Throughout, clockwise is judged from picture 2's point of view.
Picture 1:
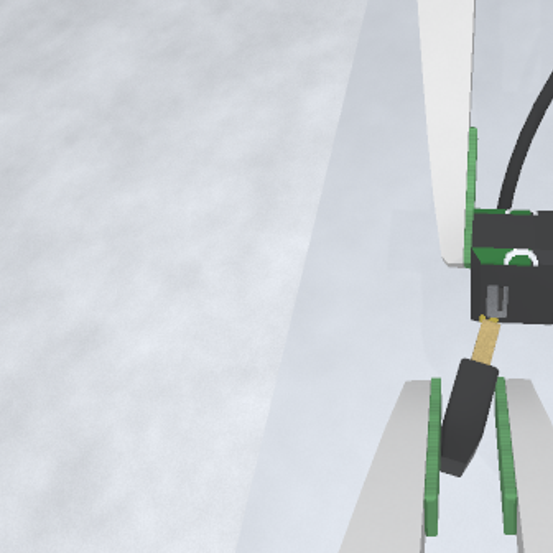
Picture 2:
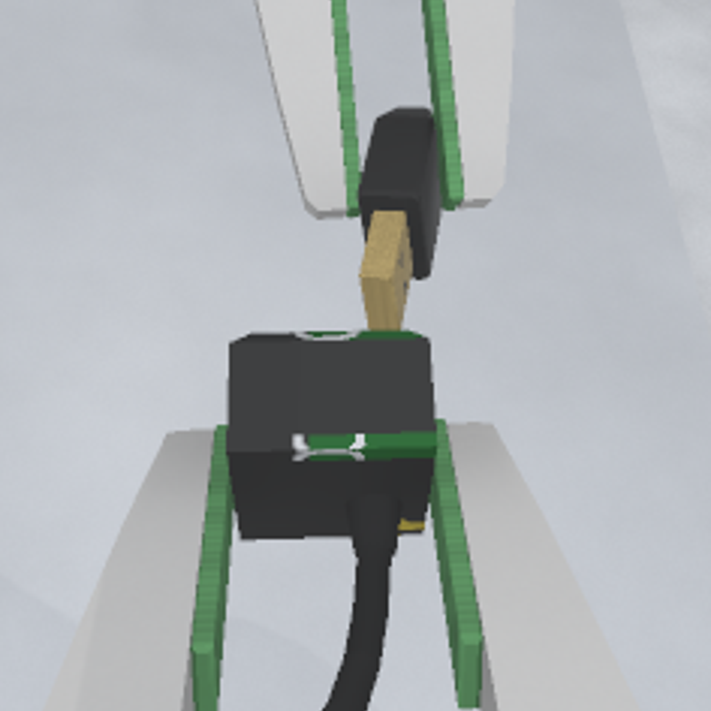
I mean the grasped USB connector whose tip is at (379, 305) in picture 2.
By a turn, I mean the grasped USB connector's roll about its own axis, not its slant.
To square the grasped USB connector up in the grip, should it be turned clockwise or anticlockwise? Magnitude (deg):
7° clockwise

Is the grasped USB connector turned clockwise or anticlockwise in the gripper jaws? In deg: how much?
7° anticlockwise
